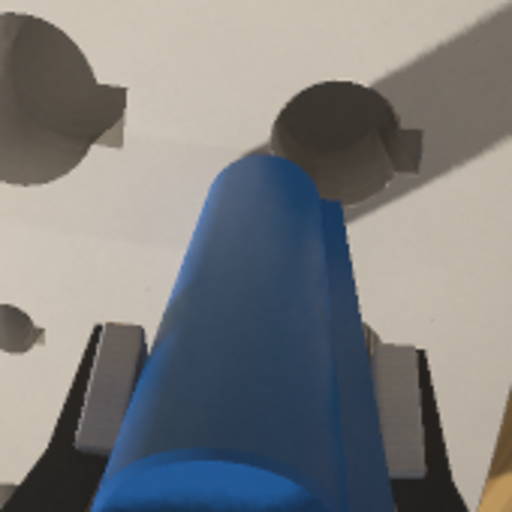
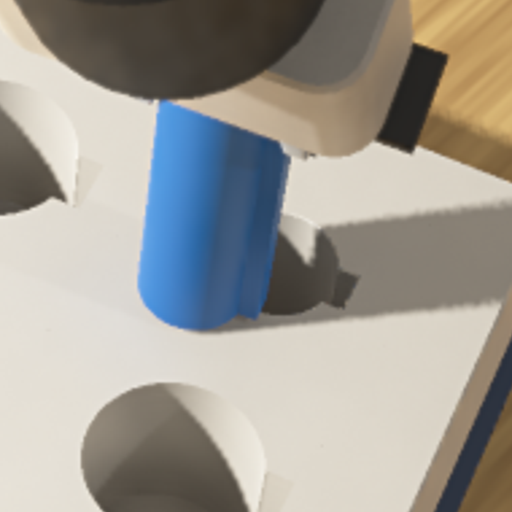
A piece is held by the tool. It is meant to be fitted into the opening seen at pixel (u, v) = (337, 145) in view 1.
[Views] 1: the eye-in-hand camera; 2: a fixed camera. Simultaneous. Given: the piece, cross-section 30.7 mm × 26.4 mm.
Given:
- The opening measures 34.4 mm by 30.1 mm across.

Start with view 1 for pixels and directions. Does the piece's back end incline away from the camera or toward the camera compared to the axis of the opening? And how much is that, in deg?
0 degrees
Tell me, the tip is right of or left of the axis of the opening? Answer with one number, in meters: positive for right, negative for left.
-0.0170
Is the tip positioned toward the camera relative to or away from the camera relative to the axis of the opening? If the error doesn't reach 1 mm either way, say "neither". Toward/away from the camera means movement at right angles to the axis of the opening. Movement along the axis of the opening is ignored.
Away
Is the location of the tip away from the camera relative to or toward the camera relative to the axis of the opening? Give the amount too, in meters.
Away, 0.0146 m
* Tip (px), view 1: [263, 207]
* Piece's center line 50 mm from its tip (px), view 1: [251, 301]
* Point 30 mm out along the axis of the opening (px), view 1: [345, 184]
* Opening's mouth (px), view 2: [276, 262]
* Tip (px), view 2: [192, 286]
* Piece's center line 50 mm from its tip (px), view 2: [210, 159]
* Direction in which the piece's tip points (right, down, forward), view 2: [-0.05, 0.65, 0.76]
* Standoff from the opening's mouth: 0.0014 m
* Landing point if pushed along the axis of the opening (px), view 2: [191, 289]
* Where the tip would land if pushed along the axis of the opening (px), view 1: [264, 206]
